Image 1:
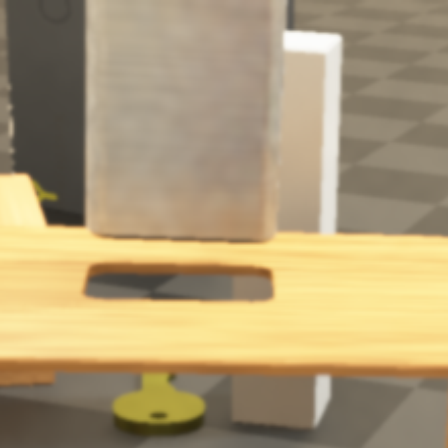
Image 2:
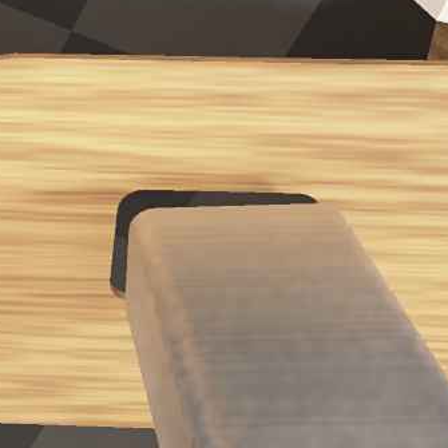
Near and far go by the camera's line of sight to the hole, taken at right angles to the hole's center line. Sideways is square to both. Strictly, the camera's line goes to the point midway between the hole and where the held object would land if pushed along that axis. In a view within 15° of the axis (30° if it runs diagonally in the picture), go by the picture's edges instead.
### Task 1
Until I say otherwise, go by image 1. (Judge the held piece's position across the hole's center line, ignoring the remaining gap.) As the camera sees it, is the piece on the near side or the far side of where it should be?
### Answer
the far side

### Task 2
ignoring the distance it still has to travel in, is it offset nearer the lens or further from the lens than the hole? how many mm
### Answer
further from the lens, 4.5 mm

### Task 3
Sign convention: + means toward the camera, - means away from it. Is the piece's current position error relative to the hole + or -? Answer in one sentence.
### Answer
The error is -.
